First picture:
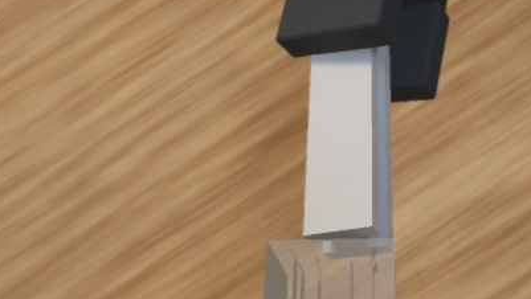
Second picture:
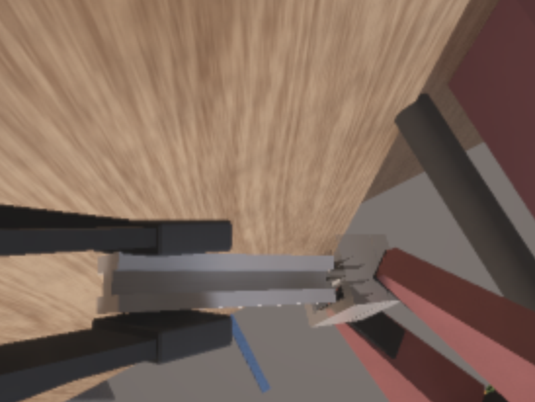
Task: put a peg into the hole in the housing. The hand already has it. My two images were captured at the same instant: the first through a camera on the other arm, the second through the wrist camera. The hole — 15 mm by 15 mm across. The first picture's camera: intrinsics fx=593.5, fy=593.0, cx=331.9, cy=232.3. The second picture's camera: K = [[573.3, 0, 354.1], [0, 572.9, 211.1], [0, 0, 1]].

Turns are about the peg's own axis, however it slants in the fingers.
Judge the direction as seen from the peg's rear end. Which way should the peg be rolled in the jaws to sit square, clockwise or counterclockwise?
clockwise

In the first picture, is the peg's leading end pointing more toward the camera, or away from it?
toward

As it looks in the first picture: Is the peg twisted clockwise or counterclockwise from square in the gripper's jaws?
clockwise

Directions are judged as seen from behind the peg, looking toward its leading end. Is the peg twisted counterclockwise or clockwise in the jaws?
counterclockwise

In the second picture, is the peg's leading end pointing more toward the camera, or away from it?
away
